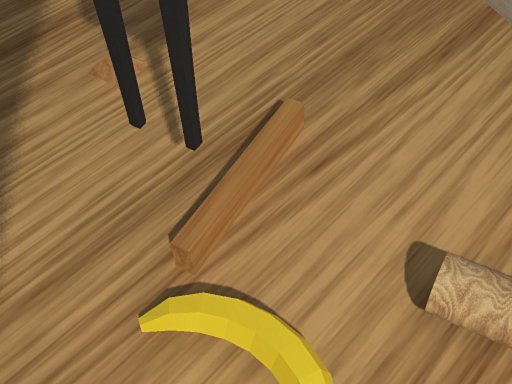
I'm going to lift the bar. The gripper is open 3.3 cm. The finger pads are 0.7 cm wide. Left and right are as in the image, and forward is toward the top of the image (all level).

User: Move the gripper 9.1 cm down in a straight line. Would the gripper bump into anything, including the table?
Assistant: No
